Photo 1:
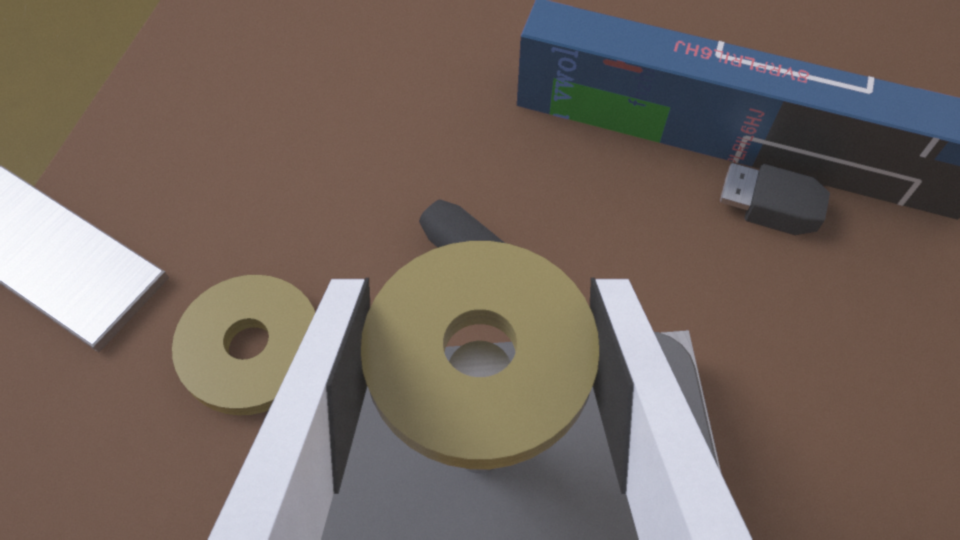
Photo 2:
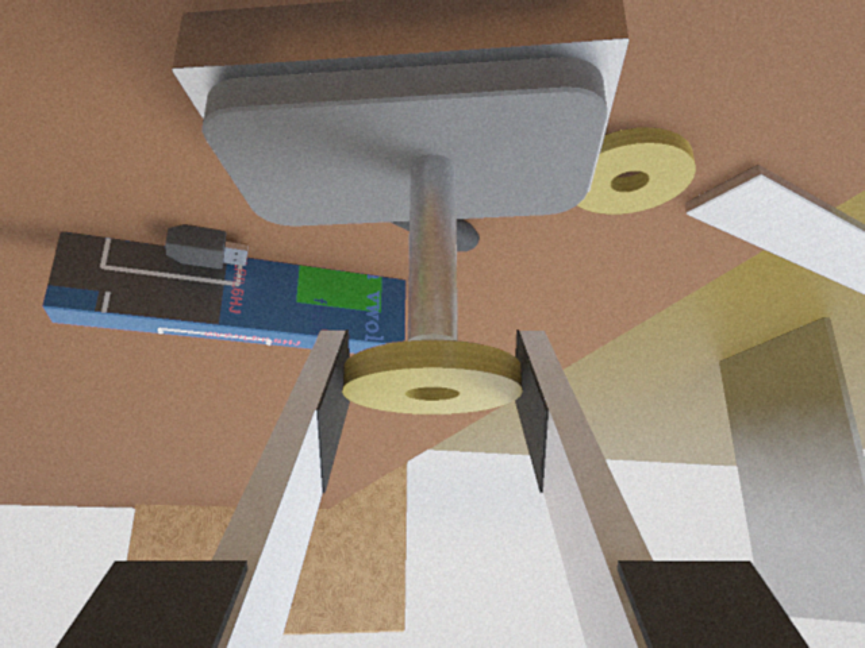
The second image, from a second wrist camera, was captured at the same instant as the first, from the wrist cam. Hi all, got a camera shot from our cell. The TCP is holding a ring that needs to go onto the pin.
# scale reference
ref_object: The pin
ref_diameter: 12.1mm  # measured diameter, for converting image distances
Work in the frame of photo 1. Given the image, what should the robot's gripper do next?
It's lined up and straight, so slide it straight on.
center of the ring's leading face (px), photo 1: (480, 356)
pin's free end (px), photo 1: (479, 370)
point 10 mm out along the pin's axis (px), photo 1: (479, 348)
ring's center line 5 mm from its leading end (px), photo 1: (479, 345)
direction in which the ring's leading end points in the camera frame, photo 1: [0.00, 0.49, 0.87]
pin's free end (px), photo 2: (432, 343)
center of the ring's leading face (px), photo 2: (432, 368)
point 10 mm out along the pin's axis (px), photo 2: (432, 383)
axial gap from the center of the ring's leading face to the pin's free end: 6 mm
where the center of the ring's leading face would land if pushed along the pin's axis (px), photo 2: (432, 343)
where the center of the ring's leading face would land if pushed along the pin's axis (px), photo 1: (480, 370)
